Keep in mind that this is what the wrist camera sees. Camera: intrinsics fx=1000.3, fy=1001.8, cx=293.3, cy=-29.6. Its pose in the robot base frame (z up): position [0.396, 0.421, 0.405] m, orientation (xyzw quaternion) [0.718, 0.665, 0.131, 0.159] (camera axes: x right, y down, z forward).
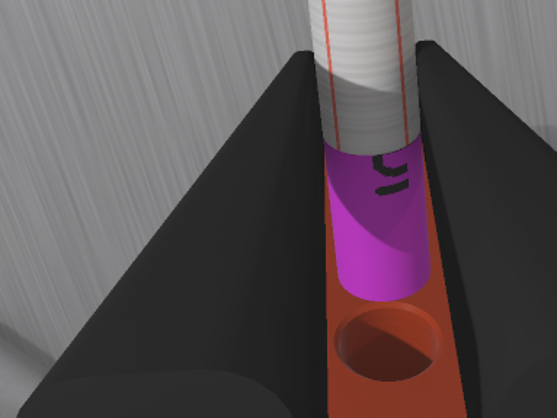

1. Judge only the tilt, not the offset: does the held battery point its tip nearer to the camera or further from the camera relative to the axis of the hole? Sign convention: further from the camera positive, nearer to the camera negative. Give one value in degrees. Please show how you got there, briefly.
If it were straight, the held battery would be seen about 49° from end-on
It's seen about 52° from end-on
Its back end leans 52 - 49 = 3° further from the camera, so its tip points nearer to the camera
=> -3
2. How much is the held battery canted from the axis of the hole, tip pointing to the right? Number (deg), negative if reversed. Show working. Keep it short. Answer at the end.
Tip at [384, 272]
30 mm back along its center line: [368, 100]
If it were straight, that would be at [374, 105]
The difference has a component of 5.9 px to the left
At about 7.0 px/mm, that's 5.9 / 7.0 = 0.8 mm
Its back end leans asin(0.8 / 30) = 2° that way, so its tip points to the right
=> 2
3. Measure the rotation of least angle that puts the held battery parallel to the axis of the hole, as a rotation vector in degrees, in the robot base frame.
[0, 3, -2]
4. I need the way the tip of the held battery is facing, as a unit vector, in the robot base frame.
[1.00, 0.03, 0.05]
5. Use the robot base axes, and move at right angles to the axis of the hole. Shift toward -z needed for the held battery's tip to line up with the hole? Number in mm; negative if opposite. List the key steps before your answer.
Move to the right ≈ 0.0 mm, along [0.00, 1.00, 0.02]
Move further from the camera ≈ 1.4 mm, along [0.00, 0.02, -1.00]
z: 0.0 × 0.02 + 1.4 × -1.0 = -1.4 mm
=> 1.4
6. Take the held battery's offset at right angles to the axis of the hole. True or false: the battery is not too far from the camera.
True
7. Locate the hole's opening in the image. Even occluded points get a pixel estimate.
[388, 339]
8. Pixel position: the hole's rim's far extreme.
[386, 304]
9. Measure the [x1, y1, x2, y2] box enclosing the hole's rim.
[338, 304, 438, 377]
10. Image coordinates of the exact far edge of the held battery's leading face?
[382, 244]
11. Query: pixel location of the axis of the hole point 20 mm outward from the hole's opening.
[382, 239]
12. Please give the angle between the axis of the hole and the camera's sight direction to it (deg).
46 degrees
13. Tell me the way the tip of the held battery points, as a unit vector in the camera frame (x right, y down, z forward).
[0.11, 0.93, 0.35]
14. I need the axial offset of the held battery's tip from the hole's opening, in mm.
14.7 mm
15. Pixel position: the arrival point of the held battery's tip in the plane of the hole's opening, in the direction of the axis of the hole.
[388, 345]
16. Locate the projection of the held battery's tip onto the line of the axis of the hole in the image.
[384, 266]
